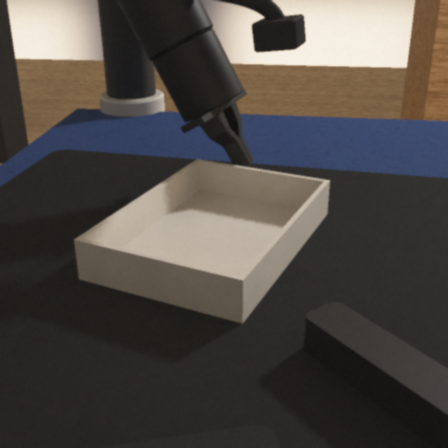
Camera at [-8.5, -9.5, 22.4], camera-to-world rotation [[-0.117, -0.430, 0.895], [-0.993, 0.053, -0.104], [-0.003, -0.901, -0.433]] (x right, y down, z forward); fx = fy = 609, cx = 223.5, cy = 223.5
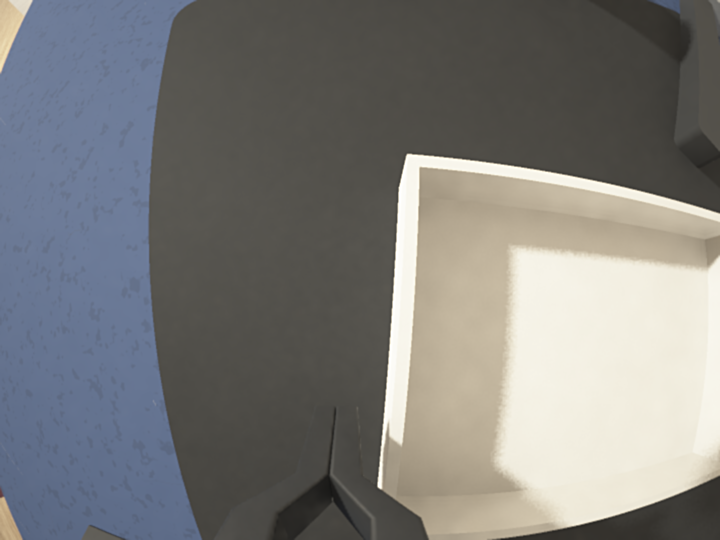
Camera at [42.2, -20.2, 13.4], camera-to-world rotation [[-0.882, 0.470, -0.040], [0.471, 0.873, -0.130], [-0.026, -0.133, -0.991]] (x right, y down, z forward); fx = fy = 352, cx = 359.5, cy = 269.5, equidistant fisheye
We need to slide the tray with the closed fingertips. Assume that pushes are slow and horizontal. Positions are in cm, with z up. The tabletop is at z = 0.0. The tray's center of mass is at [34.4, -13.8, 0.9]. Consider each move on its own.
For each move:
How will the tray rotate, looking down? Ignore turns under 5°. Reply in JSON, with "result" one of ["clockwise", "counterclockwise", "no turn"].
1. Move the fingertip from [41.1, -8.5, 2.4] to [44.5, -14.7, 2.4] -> {"result": "clockwise"}
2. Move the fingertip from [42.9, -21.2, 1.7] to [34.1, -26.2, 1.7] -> {"result": "clockwise"}
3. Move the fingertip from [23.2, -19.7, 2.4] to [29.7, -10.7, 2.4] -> {"result": "clockwise"}
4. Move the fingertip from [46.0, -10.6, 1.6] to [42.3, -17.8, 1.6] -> {"result": "clockwise"}
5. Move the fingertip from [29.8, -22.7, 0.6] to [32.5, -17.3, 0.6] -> {"result": "no turn"}
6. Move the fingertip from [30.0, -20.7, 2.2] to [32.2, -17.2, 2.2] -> {"result": "no turn"}
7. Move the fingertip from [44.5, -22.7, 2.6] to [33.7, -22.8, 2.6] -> {"result": "clockwise"}
